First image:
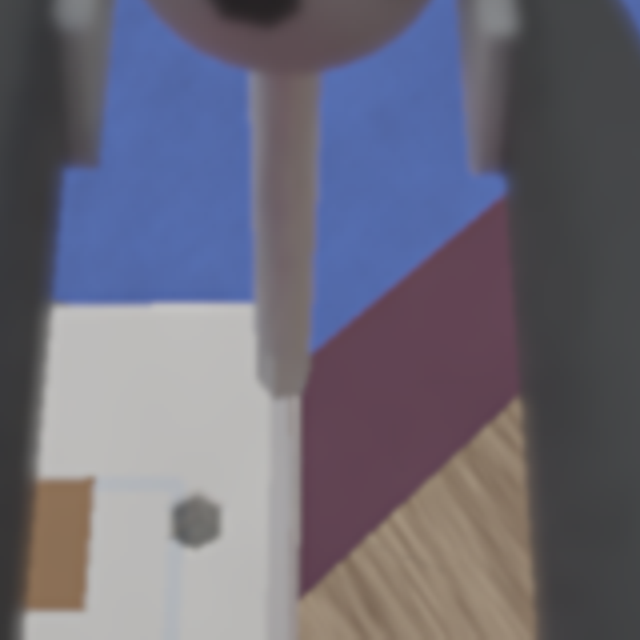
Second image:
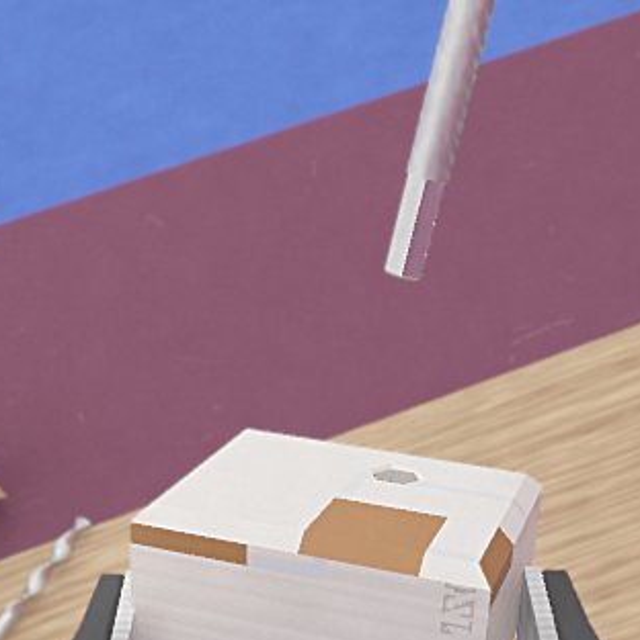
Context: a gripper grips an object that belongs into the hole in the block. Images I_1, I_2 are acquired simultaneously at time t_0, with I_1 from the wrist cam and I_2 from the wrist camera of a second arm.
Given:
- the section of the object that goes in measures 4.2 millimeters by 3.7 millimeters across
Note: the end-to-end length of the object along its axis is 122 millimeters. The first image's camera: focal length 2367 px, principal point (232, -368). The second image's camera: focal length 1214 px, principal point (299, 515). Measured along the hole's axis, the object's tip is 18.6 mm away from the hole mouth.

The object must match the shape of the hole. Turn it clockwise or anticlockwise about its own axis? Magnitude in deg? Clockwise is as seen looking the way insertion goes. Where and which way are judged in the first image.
Anticlockwise, 19.4°
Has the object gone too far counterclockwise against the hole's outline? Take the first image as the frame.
No
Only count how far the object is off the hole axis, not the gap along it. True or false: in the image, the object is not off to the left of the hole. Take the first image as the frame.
True
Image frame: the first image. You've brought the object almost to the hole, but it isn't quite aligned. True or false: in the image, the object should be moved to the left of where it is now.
True
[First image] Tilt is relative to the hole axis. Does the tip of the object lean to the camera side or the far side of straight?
It leans to the far side, by 9.8°.
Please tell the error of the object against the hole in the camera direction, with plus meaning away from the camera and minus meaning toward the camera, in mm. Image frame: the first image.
+1.6 mm
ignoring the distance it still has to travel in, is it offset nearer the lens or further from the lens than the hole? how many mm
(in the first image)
further from the lens, 1.6 mm
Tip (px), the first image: (282, 375)
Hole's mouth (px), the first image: (195, 520)
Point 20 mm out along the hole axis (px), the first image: (173, 405)
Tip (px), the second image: (402, 274)
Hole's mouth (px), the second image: (396, 474)
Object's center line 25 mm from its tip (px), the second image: (467, 18)
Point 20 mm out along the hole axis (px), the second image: (412, 279)
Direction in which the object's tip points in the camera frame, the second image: [-0.21, 0.90, 0.38]
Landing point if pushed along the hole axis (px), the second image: (389, 444)
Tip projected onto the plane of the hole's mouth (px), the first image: (296, 483)
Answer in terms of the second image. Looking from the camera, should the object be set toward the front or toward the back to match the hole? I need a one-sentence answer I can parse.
It should be set toward the front.
